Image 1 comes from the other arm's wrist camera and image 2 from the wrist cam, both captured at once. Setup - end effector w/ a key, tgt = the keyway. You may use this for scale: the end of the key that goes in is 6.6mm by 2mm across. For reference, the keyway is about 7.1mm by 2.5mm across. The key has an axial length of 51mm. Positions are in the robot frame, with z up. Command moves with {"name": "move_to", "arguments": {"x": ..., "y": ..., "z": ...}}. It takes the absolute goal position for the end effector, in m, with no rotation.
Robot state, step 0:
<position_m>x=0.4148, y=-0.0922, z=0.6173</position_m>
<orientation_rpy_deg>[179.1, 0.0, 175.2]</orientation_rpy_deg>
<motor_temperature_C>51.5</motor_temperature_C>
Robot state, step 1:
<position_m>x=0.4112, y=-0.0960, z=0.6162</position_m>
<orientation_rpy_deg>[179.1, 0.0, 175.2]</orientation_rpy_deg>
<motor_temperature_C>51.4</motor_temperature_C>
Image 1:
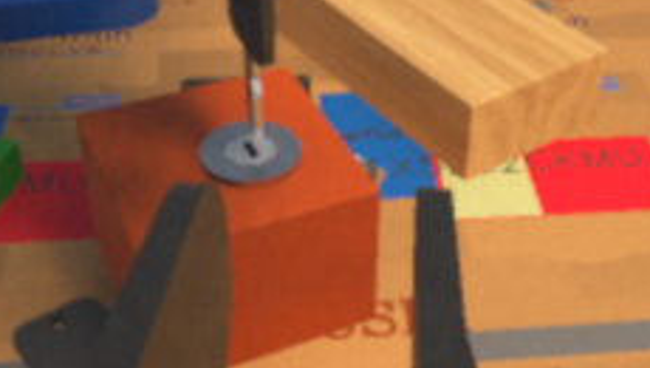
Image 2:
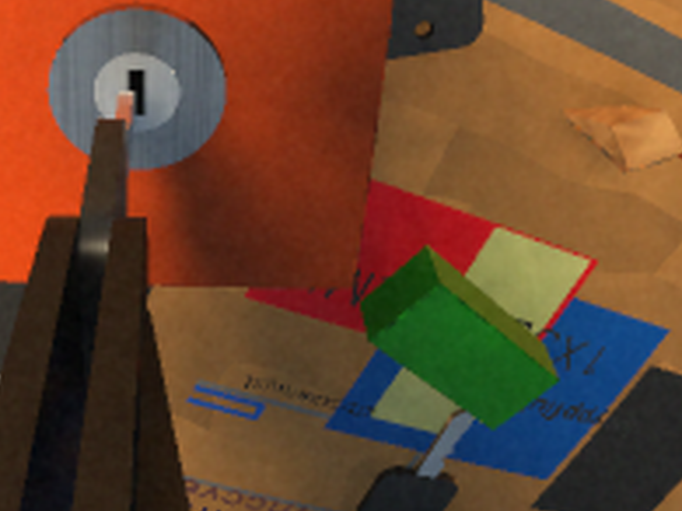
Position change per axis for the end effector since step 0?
x=-0.0036, y=-0.0038, z=-0.0011

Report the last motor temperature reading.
51.4 C

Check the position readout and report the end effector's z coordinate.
0.6162

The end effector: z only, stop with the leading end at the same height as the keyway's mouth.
{"name": "move_to", "arguments": {"x": 0.4112, "y": -0.0960, "z": 0.6112}}
